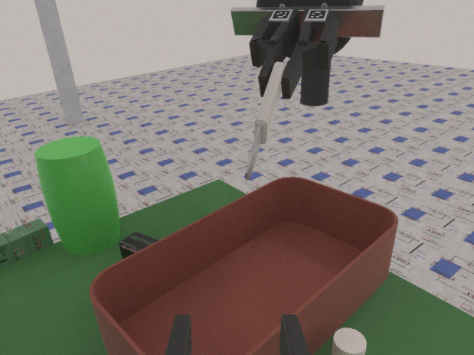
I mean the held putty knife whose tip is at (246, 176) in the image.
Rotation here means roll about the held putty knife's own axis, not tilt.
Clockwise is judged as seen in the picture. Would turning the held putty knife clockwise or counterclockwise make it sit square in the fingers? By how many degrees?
counterclockwise, 9°
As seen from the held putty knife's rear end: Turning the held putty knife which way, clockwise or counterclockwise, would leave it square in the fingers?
clockwise
